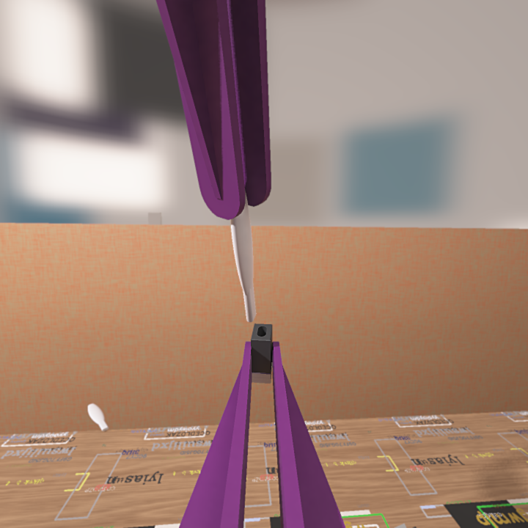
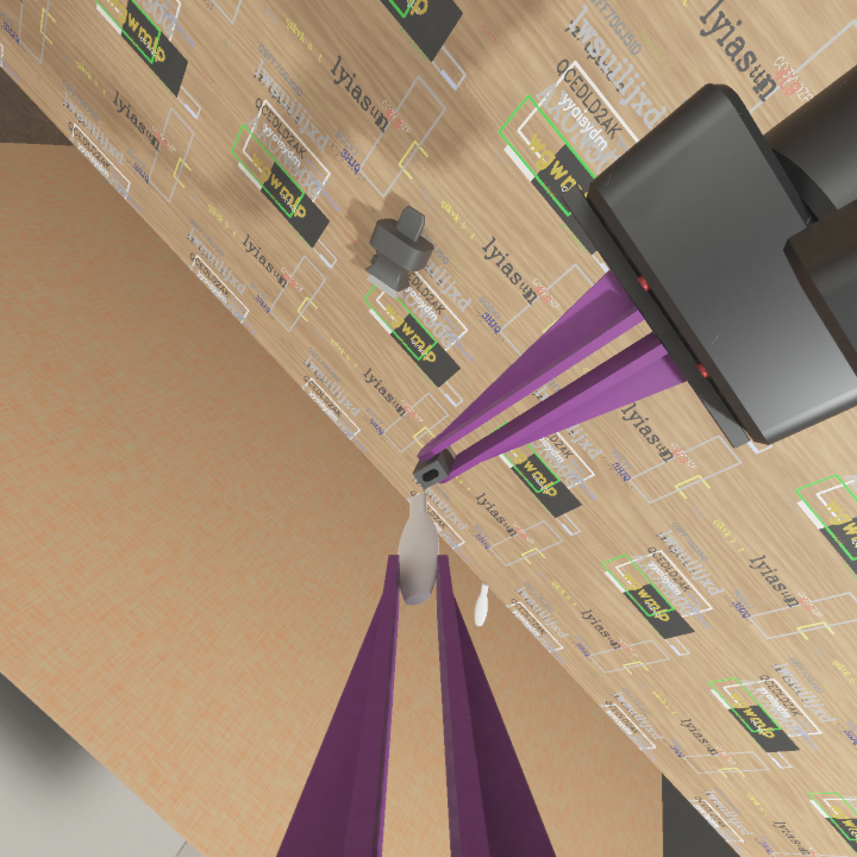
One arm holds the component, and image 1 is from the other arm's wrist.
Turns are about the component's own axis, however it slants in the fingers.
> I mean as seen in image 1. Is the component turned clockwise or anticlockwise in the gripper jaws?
Anticlockwise
